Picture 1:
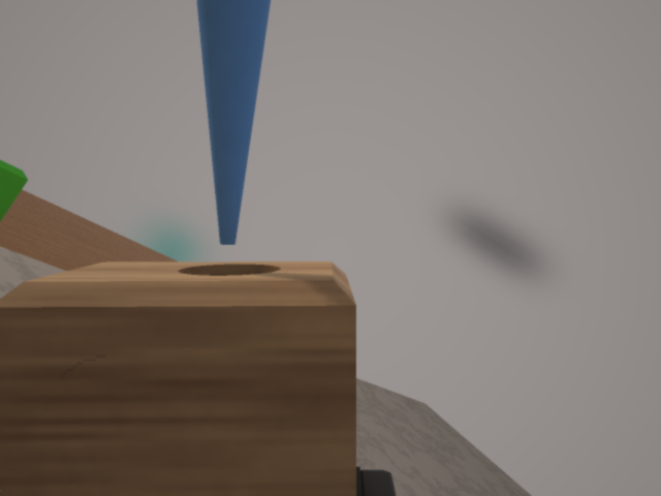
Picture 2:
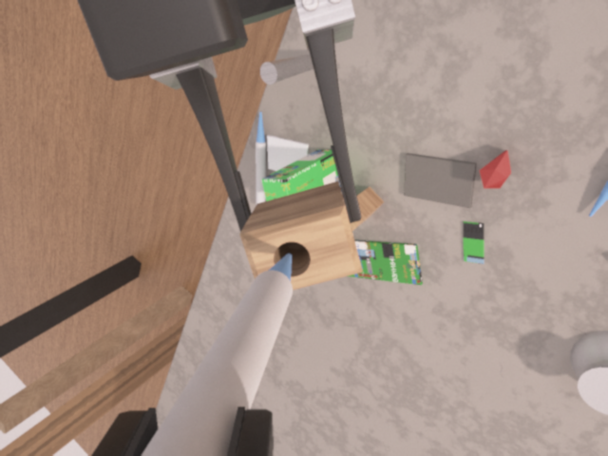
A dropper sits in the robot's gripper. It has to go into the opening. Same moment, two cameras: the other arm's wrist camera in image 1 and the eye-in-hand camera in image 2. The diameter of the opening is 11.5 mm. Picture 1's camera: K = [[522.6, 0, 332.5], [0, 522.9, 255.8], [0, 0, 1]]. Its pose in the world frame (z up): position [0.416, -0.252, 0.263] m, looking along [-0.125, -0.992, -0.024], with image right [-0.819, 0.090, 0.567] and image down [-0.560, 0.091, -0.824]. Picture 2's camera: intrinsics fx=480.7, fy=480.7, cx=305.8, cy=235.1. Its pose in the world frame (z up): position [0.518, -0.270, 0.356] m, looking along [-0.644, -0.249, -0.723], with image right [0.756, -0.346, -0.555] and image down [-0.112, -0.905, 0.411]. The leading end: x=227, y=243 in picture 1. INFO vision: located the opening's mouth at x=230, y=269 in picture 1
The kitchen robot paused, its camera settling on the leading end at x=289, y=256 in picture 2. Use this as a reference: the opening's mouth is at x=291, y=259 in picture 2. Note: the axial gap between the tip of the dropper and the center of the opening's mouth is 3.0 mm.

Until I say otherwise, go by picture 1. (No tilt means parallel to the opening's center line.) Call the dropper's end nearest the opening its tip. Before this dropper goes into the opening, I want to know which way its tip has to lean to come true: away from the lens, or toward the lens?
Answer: Toward the lens
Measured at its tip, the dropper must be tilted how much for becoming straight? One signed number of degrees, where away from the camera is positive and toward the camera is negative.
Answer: -4°
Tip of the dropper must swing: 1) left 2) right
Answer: 2
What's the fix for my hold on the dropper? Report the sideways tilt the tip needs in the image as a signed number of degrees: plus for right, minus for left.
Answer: 3°
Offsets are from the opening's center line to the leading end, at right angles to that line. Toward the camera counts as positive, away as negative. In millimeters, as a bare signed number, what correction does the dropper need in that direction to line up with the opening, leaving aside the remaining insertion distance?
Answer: -2.1
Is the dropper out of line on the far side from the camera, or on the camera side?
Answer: On the camera side, 2.1 mm.
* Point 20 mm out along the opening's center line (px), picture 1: x=226, y=89
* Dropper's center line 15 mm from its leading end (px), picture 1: x=231, y=102
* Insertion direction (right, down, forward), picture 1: [0.00, 1.00, 0.09]
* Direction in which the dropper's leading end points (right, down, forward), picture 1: [-0.06, 0.99, 0.16]
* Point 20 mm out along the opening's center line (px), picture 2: x=288, y=283
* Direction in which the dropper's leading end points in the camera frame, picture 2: [0.10, -0.22, 0.97]
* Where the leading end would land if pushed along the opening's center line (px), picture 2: x=289, y=253
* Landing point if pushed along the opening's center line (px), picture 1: x=228, y=271
